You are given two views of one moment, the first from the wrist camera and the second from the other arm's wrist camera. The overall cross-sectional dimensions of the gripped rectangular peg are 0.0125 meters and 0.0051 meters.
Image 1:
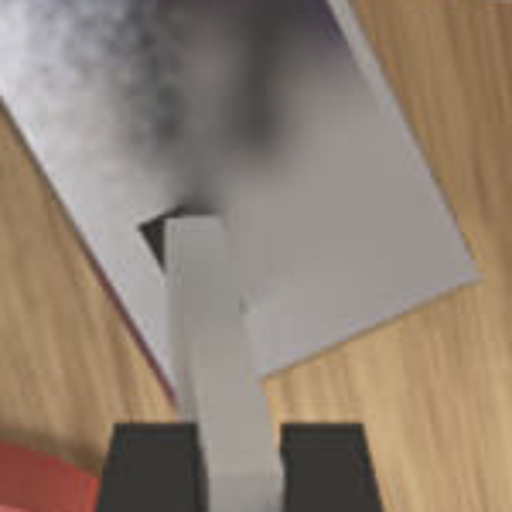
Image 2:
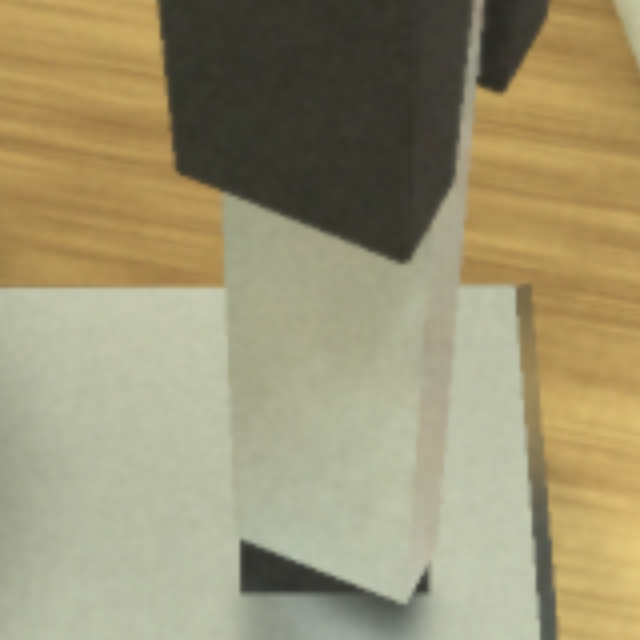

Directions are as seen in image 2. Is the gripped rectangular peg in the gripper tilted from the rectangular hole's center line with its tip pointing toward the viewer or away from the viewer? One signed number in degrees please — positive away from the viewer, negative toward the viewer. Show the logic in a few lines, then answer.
Tip at (335, 542)
20 mm back along its center line: (340, 350)
If it were straight, that would be at (342, 368)
The difference has a component of 19.0 px away from the viewer
At about 13.72 px/mm, that's 19.0 / 13.72 = 1.4 mm
Its back end leans asin(1.4 / 20) = 4° that way, so its tip points toward the viewer
So: -4
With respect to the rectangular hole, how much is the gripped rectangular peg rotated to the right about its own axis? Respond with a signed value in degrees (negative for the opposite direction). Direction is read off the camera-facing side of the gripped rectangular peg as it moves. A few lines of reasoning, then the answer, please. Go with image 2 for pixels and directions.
Across its tip, its midline runs from (251, 508) to (421, 576)
Matched to the rectangular hole, that would run from (241, 543) to (429, 541)
So it's rolled about 27° to the left
So: -27
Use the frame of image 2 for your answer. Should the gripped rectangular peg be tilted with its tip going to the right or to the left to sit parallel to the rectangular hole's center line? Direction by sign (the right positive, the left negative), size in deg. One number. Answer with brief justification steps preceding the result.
Tip at (335, 542)
20 mm back along its center line: (340, 350)
If it were straight, that would be at (342, 368)
The difference has a component of 2.7 px to the left
At about 16.78 px/mm, that's 2.7 / 16.78 = 0.2 mm
Its back end leans asin(0.2 / 20) = 1° that way, so its tip points to the right
So: -1
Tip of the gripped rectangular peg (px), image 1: (192, 279)
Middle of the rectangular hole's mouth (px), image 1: (192, 269)
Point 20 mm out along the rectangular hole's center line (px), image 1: (195, 363)
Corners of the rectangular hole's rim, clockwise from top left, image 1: (136, 226), (185, 202), (246, 310), (197, 333)
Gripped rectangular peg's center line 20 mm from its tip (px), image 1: (210, 367)
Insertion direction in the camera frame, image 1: [-0.04, -0.44, 0.90]
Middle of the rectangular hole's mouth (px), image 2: (334, 559)
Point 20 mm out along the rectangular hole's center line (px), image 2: (340, 390)
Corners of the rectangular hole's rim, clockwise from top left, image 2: (239, 526), (427, 525), (430, 593), (239, 594)
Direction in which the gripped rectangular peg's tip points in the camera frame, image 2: [-0.01, 0.56, 0.83]
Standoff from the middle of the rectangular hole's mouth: 2.3 mm
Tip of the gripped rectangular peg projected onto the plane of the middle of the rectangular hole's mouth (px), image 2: (335, 559)
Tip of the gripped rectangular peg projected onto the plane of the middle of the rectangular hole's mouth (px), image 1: (192, 269)
